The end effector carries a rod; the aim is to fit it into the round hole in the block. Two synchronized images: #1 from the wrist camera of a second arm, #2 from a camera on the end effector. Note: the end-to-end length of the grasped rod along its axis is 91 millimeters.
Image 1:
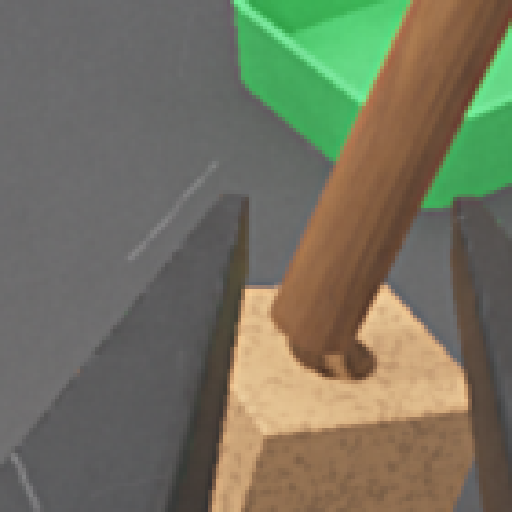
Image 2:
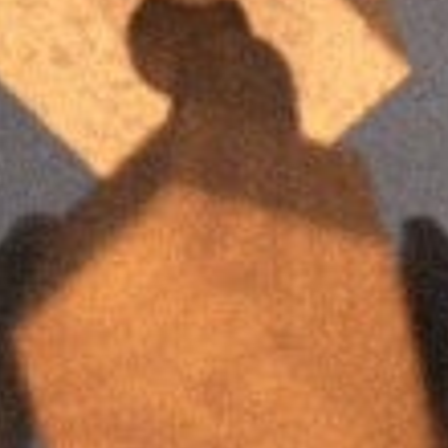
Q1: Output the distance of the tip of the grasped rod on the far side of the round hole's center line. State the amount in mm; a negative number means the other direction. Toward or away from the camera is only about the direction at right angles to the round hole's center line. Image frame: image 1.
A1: -5
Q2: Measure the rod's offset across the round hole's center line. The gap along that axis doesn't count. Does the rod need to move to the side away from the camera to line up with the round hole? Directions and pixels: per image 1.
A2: Yes
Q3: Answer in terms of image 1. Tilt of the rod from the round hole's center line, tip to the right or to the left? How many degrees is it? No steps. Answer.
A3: left, 7°
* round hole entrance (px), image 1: (332, 353)
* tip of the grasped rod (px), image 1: (311, 325)
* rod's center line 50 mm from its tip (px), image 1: (451, 32)
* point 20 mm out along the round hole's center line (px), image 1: (369, 241)
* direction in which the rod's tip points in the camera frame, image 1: [-0.39, 0.83, 0.40]
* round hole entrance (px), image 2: (189, 41)
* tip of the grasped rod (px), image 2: (234, 92)
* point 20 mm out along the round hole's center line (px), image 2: (184, 97)
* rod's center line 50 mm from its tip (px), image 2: (231, 213)
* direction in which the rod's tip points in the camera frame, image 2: [0.00, -0.23, 0.97]
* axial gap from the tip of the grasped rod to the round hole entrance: 6 mm
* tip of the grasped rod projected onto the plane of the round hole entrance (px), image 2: (234, 74)
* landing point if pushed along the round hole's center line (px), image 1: (300, 360)
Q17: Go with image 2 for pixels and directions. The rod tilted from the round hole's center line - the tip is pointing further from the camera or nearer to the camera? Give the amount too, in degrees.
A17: further, 7°
